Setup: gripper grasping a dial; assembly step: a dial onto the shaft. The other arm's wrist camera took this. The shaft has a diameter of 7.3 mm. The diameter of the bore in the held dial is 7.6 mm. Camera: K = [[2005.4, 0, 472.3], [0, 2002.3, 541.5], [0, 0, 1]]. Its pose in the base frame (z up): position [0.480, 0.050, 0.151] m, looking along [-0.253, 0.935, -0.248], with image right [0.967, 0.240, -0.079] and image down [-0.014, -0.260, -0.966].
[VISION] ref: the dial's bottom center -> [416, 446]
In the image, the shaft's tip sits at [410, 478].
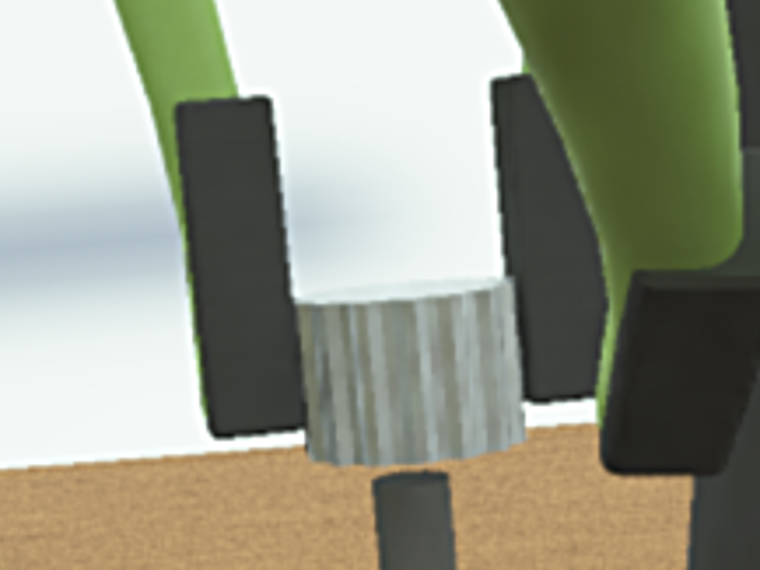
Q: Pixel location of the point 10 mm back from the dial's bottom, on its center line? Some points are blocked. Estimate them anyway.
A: [407, 338]
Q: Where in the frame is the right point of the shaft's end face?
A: [449, 474]
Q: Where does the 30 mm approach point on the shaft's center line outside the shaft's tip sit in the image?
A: [380, 147]
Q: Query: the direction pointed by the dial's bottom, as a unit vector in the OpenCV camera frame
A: [0.08, 0.97, 0.21]
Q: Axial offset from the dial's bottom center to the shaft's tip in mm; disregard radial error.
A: 2.7 mm
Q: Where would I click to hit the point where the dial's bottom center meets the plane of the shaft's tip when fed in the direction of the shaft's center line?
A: [419, 475]
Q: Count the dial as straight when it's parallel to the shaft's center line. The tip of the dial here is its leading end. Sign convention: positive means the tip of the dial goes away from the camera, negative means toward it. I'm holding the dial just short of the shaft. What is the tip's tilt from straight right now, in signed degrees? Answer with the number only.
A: -2
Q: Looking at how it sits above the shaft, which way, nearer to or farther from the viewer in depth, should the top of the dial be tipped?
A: Toward the viewer
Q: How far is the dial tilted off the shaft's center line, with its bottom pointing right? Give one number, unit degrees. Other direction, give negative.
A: 0
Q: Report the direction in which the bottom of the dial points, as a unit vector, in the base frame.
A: [0.01, -0.04, -1.00]
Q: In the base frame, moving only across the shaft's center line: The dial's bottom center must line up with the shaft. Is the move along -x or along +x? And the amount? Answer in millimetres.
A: -x, 0.5 mm
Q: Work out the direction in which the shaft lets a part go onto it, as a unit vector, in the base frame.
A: [0.00, 0.00, -1.00]
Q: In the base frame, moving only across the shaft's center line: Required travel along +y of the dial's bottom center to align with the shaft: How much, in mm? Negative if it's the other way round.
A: -1.2
